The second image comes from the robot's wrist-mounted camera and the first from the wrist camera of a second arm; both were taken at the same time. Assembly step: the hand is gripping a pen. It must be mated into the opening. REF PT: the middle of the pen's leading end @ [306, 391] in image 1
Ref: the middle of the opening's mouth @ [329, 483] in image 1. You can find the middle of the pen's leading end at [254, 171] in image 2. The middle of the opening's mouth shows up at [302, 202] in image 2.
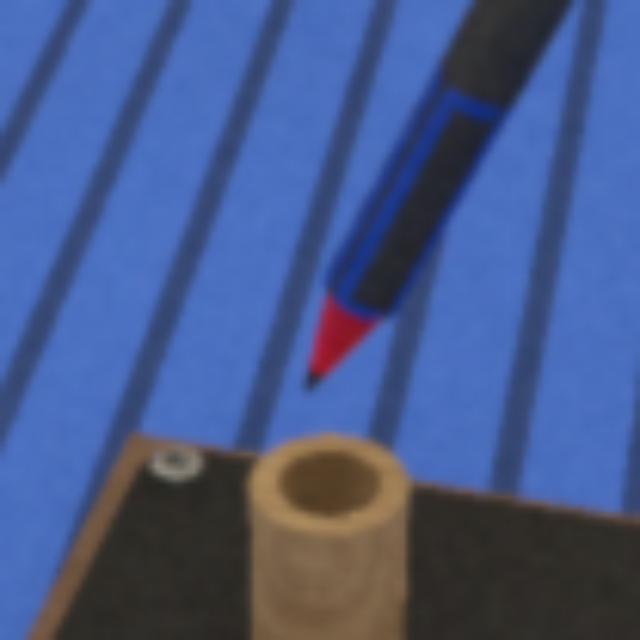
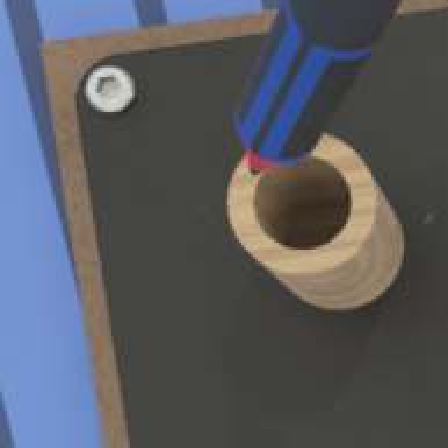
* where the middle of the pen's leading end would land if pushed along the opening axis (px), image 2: [276, 197]
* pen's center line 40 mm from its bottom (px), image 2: [324, 33]
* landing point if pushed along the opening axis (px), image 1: [306, 472]

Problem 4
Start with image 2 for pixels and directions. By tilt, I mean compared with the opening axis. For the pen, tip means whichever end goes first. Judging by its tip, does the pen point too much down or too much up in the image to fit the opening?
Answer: down

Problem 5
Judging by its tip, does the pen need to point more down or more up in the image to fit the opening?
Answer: up

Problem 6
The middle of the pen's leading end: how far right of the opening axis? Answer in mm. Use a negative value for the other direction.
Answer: -3

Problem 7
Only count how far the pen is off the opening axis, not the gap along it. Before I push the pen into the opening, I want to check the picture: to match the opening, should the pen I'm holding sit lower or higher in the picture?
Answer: lower

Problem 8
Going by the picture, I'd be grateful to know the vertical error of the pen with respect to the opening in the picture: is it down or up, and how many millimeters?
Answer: Up, 1 mm

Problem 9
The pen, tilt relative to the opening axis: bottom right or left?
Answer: left
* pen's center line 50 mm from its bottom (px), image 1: [495, 50]
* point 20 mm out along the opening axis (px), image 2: [266, 158]
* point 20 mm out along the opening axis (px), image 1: [330, 345]
